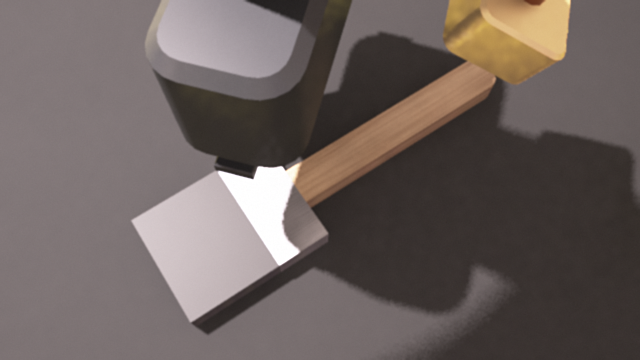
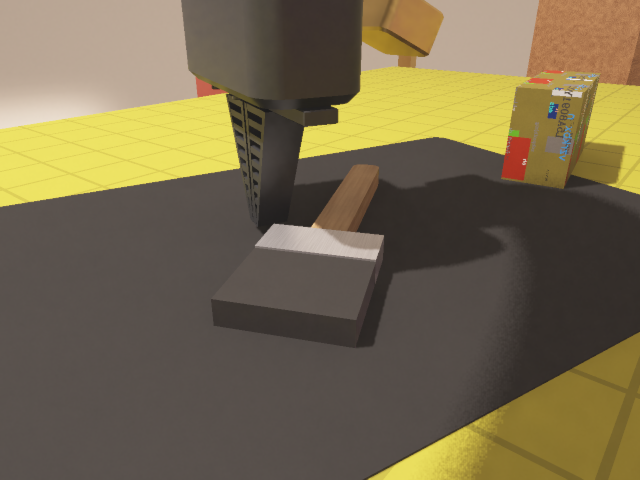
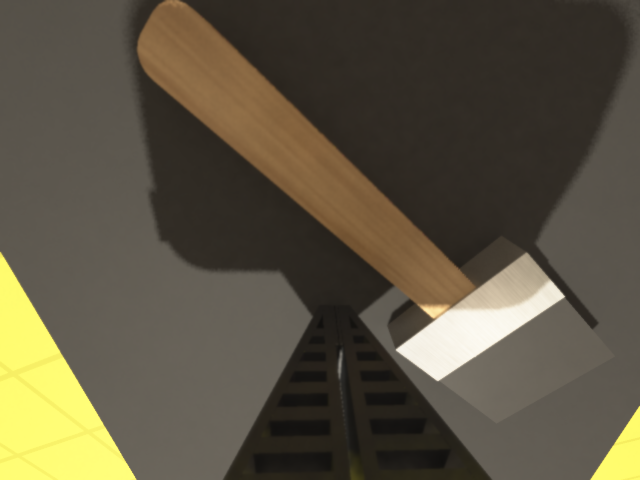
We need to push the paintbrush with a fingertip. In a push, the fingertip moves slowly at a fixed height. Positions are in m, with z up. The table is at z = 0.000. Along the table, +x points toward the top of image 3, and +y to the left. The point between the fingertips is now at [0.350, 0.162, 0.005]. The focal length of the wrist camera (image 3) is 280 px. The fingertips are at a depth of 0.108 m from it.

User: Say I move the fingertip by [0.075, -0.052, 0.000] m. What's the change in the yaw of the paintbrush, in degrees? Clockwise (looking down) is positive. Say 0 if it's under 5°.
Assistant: 43
